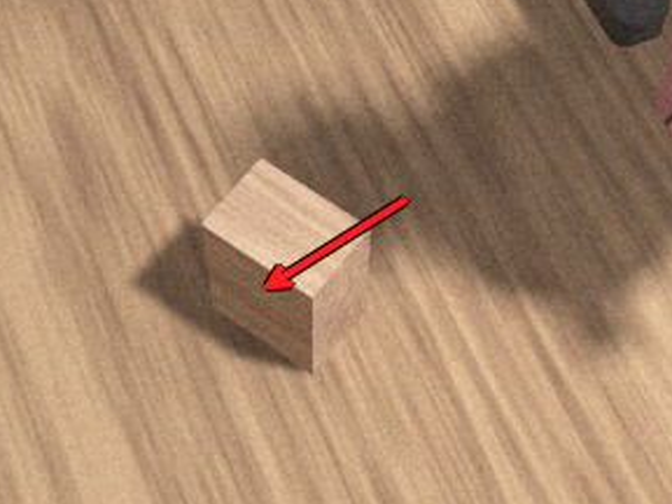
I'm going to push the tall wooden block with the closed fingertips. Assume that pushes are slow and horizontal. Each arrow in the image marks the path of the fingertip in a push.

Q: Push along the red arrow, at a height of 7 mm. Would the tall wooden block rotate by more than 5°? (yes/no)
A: yes
